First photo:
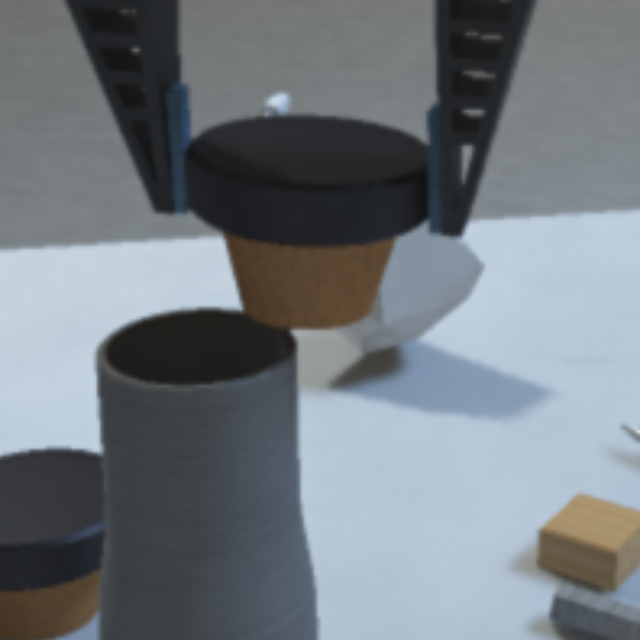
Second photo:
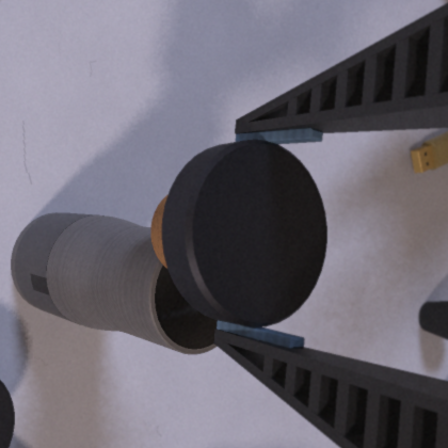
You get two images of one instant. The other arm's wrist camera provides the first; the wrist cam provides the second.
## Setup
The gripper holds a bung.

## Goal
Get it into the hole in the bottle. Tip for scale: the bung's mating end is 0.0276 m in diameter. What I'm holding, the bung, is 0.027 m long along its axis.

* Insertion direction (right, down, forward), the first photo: [-0.05, 0.94, 0.33]
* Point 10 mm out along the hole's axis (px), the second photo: (226, 299)
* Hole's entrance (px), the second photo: (200, 293)
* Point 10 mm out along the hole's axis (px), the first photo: (194, 287)

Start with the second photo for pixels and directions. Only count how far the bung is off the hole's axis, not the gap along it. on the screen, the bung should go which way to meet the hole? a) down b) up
a

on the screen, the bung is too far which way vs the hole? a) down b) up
b
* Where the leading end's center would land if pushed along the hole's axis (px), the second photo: (176, 230)
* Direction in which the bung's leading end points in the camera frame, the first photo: [-0.10, 0.95, 0.30]
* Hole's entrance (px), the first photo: (197, 346)
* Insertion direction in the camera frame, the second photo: [-0.52, 0.00, 0.86]

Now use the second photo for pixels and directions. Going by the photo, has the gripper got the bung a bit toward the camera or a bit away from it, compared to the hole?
A bit toward the camera, 10.4 mm.

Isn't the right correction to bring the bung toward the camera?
No

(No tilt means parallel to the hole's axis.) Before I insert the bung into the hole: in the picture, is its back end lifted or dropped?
Lifted

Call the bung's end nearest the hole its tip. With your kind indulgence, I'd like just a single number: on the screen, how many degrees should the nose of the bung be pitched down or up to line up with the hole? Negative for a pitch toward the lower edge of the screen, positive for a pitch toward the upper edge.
+3°
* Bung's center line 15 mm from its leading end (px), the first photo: (310, 217)
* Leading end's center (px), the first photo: (307, 304)

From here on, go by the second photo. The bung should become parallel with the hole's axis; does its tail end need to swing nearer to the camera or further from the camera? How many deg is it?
2° further

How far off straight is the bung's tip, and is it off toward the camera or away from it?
2°, away from the camera
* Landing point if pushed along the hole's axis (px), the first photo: (307, 329)
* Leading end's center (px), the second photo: (186, 231)
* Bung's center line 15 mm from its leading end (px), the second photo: (227, 232)

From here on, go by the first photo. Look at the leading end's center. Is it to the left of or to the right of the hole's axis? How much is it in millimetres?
17.3 mm right

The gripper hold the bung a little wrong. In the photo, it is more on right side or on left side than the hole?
Right side
